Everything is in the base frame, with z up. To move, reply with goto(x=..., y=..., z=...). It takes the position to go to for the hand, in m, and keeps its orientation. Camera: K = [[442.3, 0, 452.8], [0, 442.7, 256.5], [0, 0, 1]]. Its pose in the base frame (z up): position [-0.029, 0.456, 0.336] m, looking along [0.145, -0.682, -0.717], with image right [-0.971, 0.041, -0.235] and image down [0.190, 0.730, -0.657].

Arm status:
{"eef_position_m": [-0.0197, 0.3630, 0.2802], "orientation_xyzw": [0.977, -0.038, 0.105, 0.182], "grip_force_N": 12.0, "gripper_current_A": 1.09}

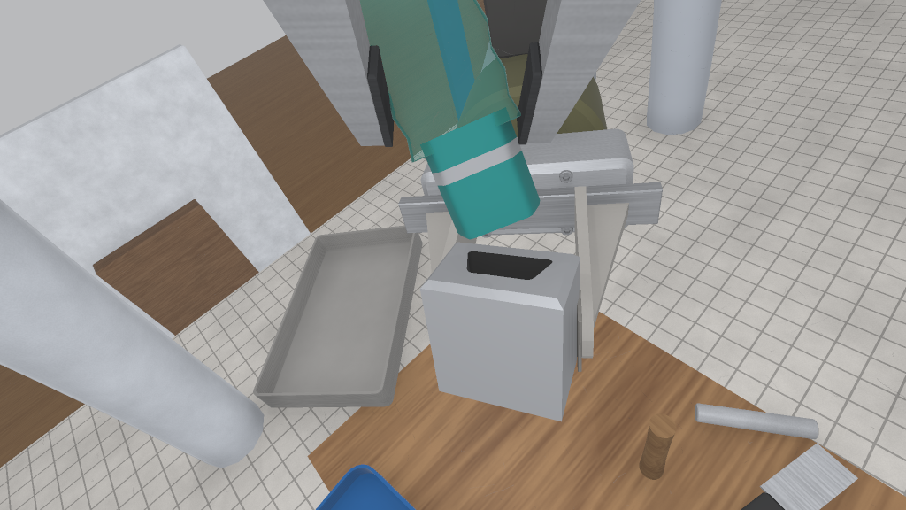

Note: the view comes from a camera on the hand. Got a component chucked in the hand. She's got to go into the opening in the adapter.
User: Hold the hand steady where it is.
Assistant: goto(x=-0.0197, y=0.3630, z=0.2802)
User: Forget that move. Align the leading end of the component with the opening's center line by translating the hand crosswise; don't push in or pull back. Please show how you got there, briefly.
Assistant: Now at [-0.0197, 0.3630, 0.2802]
Move by [-0.0003, 0.0026, 0.0007]
x: -0.0197 - 0.0003 = -0.0200
y: 0.3630 + 0.0026 = 0.3656
z: 0.2802 + 0.0007 = 0.2809
=> goto(x=-0.0200, y=0.3656, z=0.2809)
